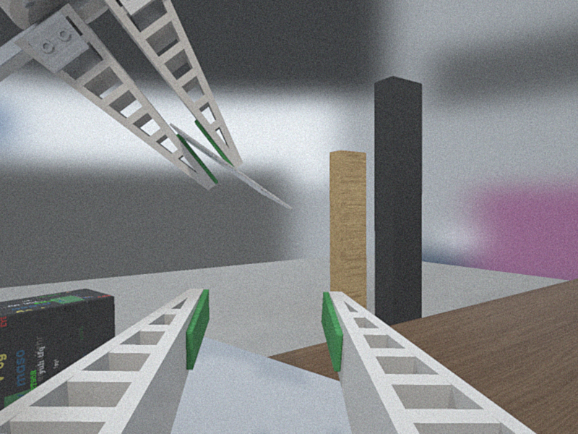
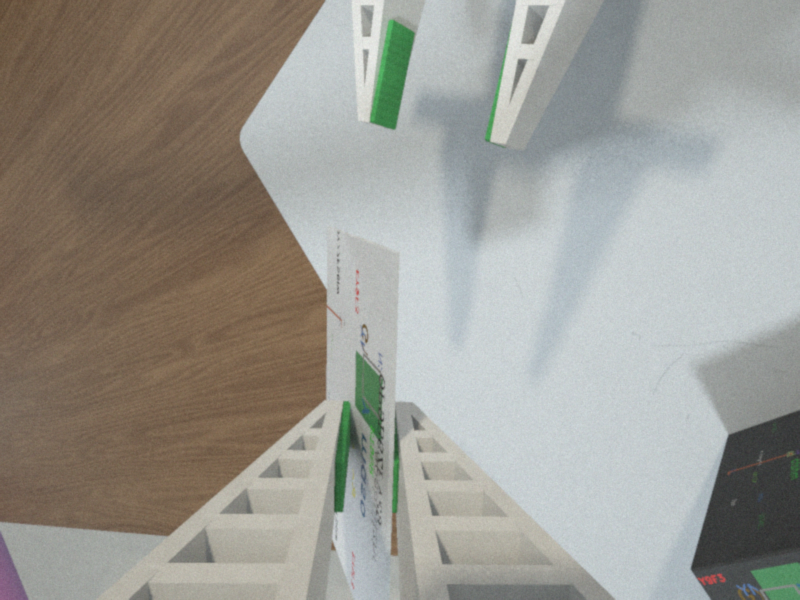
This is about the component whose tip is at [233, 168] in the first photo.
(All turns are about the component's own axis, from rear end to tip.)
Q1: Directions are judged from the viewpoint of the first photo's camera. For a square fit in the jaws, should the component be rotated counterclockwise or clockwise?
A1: Clockwise
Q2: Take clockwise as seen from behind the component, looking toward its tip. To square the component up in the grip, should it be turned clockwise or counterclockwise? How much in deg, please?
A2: Counterclockwise, 17 degrees
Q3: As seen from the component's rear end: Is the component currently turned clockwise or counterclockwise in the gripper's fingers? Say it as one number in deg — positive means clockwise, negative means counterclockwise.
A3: 17
